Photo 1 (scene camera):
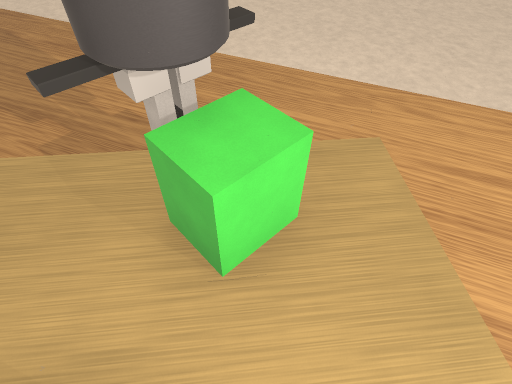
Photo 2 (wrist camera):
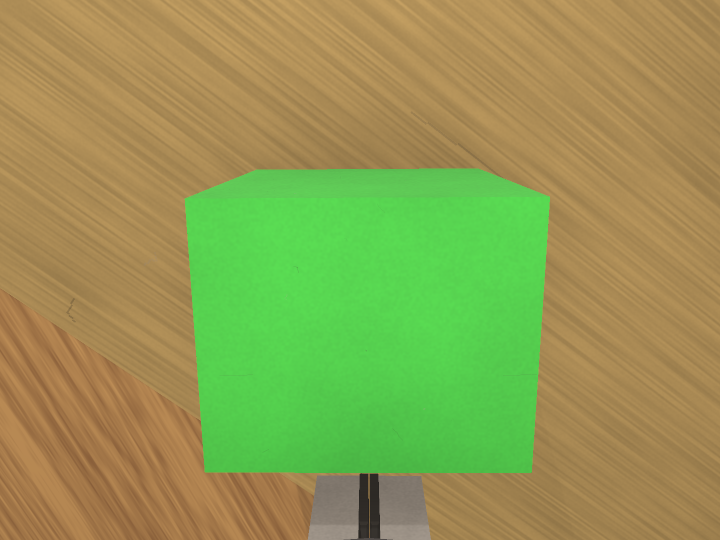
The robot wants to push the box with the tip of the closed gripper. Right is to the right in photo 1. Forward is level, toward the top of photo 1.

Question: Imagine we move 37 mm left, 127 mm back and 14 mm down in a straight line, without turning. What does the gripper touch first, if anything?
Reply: The box
